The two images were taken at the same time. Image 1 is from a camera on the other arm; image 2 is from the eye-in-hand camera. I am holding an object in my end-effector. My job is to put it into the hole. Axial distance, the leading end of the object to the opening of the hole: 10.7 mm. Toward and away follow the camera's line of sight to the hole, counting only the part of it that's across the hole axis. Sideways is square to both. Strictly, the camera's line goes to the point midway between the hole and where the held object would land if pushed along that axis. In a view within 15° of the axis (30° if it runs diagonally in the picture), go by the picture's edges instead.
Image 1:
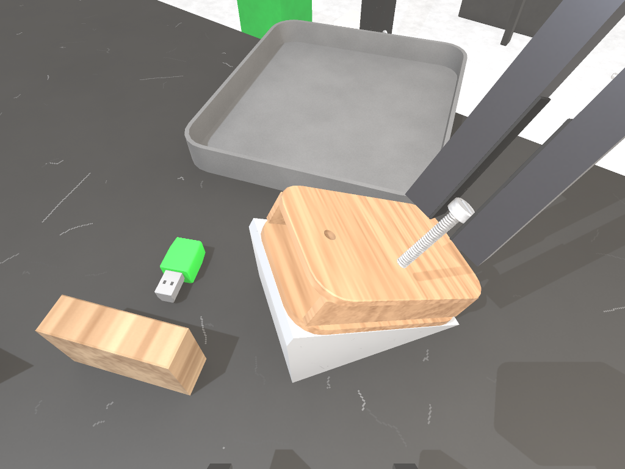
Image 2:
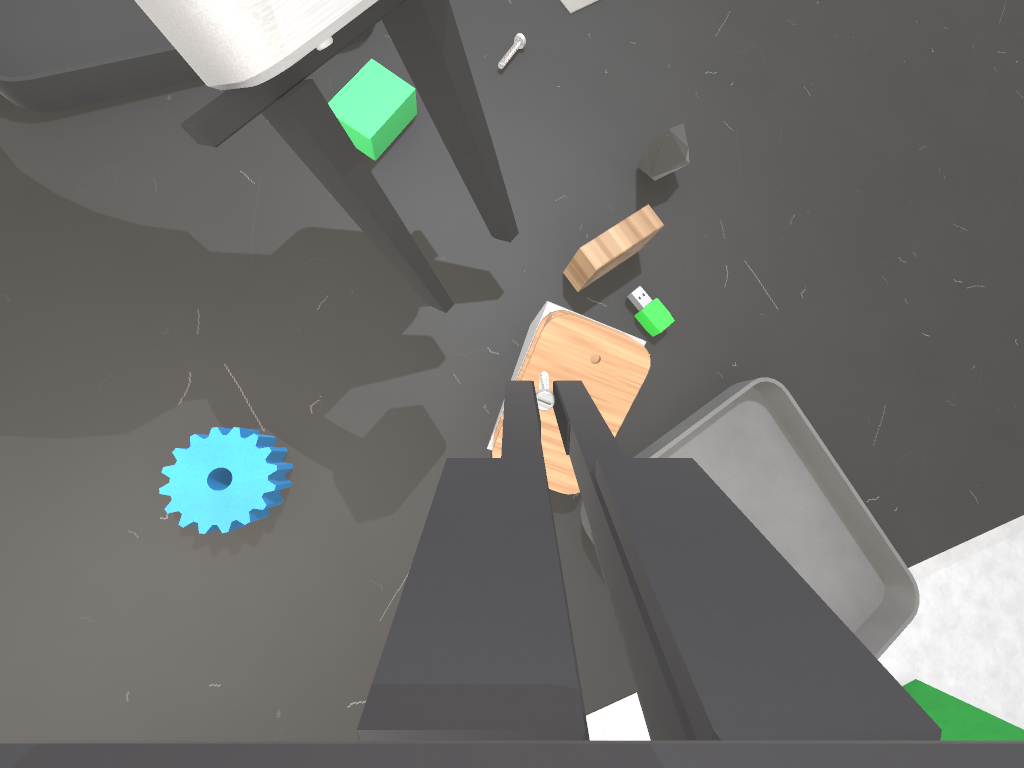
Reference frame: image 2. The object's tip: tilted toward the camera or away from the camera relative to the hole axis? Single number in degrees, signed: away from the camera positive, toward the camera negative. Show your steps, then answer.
Tip at (543, 375)
20 mm back along its center line: (544, 393)
If it were straight, that would be at (548, 390)
The difference has a component of 1.3 px away from the camera
At about 2.49 px/mm, that's 1.3 / 2.49 = 0.5 mm
Its rear end leans asin(0.5 / 20) = 1° that way, so its tip points toward the camera
Final answer: -1
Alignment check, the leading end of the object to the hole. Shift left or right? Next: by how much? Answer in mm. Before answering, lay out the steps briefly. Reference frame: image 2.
Tip at (543, 375), hole at (595, 359)
Gap along the axis ≈ 10.7 mm
Pushed straight in, it lands at (542, 369)
Its miss has a component of 51.5 px left
Scale that way ≈ 2.23 px/mm
Offset = 51.5 / 2.23 = 23.1 mm
Final answer: 23.1 mm right
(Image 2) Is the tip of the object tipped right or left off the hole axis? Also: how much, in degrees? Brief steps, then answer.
Tip at (543, 375)
20 mm back along its center line: (544, 393)
If it were straight, that would be at (548, 390)
The difference has a component of 5.1 px left
At about 2.62 px/mm, that's 5.1 / 2.62 = 1.9 mm
Its rear end leans asin(1.9 / 20) = 5° that way, so its tip points right
Final answer: 5° right
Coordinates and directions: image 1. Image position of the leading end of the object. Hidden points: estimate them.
(401, 263)
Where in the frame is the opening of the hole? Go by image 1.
(329, 234)
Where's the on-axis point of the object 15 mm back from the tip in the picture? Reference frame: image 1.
(434, 234)
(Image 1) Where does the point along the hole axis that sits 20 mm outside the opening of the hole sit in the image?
(359, 193)
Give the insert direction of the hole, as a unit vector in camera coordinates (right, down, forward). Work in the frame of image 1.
[-0.45, 0.66, 0.59]
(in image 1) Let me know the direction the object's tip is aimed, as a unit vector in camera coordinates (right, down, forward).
[-0.54, 0.62, 0.56]
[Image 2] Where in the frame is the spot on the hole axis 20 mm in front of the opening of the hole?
(605, 370)
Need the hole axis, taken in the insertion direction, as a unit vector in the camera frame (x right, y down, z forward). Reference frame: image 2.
[0.00, -0.30, 0.95]
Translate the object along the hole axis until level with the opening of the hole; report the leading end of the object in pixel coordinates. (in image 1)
(382, 283)
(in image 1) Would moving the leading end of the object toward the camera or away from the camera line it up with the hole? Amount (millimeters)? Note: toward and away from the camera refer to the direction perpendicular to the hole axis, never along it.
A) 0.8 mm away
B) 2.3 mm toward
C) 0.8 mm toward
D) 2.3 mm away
D
